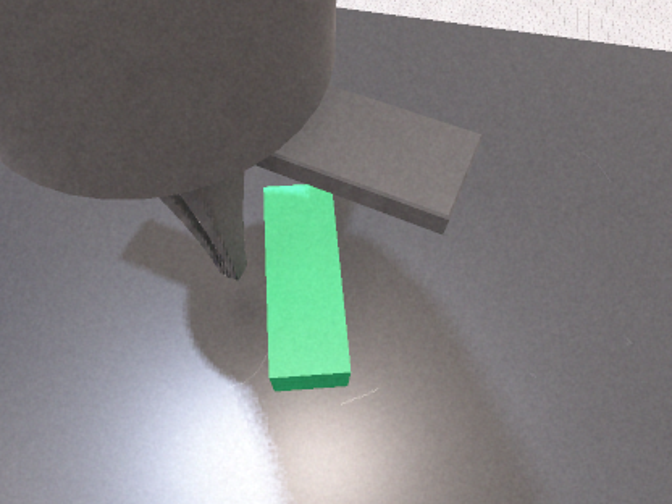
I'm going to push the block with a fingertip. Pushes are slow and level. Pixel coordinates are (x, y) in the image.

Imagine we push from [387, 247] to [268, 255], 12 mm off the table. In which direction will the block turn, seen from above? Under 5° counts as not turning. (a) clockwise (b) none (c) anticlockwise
c

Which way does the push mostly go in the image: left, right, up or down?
left
